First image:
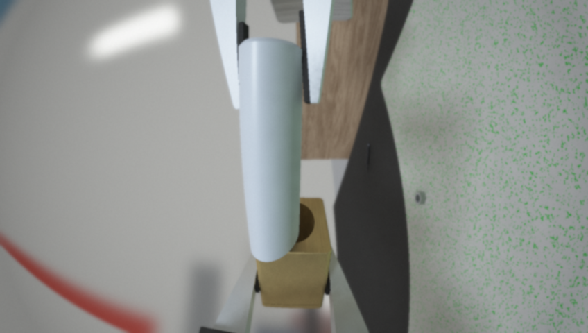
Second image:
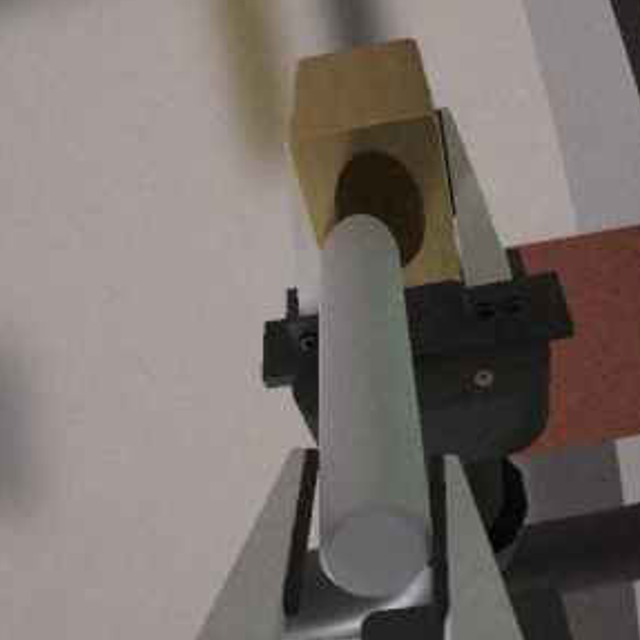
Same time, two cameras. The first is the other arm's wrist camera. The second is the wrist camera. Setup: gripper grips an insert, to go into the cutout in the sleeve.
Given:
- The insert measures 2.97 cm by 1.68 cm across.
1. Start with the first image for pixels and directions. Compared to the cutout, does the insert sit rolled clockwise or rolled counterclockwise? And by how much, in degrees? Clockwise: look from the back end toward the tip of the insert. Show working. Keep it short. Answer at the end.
Across its tip, its midline runs from (258, 234) to (293, 240)
Matched to the cutout, that would run from (257, 236) to (294, 238)
So it's rolled about 12° clockwise
Answer: 12° clockwise
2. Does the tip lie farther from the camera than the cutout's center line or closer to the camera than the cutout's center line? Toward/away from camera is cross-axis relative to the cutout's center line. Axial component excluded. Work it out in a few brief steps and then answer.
The first image: tip at (275, 237), cutout at (294, 220)
The second image: tip at (359, 268), cutout at (380, 214)
Let g be the gap along the axis, d the offset away from the first image's camera, and s the offset to the right in the first image
s ≈ -7.6 mm
In the first image it looks -7.0 mm out along the axis: 0.82 g + 0.57 d + 0.03 s = -7.0
In the second image it looks 10.7 mm out along the axis: 0.59 g - 0.8 d - 0.13 s = 10.7
Solving: g = 0.1 mm, d = -12.1 mm
Answer: closer
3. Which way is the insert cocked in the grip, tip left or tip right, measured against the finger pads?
left
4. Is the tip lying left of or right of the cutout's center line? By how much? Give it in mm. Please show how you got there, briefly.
Tip at (275, 237), cutout at (294, 220)
Gap along the axis ≈ 0.1 mm
Pushed straight in, it lands at (275, 237)
Its miss has a component of 18.5 px left
Scale that way ≈ 2.45 px/mm
Offset = 18.5 / 2.45 = 7.6 mm
Answer: 7.6 mm left
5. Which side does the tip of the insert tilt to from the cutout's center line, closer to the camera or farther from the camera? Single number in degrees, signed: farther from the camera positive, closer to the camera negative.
0
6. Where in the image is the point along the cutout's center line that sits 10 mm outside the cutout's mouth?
(294, 200)
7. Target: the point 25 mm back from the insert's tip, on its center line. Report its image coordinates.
(274, 178)
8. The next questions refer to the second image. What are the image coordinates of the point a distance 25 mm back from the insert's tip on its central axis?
(364, 355)
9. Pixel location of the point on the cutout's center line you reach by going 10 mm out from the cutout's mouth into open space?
(384, 245)
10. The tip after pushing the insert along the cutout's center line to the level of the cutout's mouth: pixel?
(359, 267)
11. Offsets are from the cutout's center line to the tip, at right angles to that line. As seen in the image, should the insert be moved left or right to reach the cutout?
Right
